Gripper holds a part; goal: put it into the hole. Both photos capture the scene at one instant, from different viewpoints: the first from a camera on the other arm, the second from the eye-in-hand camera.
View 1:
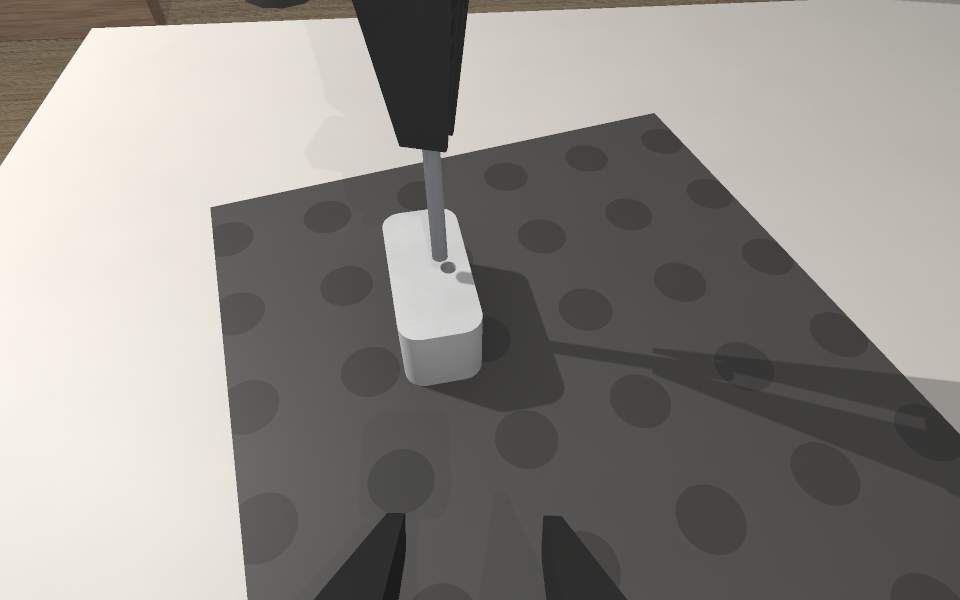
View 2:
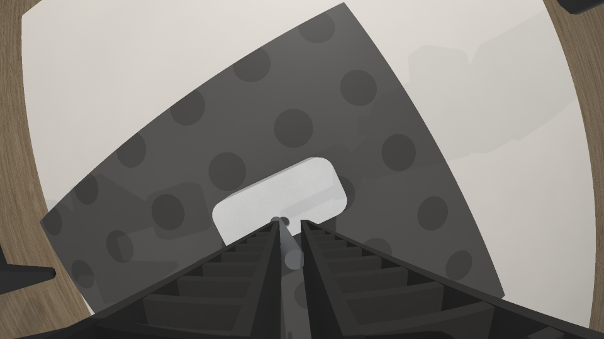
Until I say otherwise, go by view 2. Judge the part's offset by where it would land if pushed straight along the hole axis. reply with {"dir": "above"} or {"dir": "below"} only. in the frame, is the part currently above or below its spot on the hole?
{"dir": "above"}
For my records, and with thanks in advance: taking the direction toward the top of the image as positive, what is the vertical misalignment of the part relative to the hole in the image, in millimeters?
+2.6 mm
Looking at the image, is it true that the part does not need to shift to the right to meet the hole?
No
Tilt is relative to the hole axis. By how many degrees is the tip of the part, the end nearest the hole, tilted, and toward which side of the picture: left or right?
7° to the left
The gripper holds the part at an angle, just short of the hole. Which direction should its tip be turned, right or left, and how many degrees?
Right, 7 degrees
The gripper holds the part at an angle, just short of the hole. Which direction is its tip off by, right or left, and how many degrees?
Left, 7 degrees
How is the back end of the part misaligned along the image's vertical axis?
Tilted up
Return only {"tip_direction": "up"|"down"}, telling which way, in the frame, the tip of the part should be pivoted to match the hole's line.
{"tip_direction": "up"}
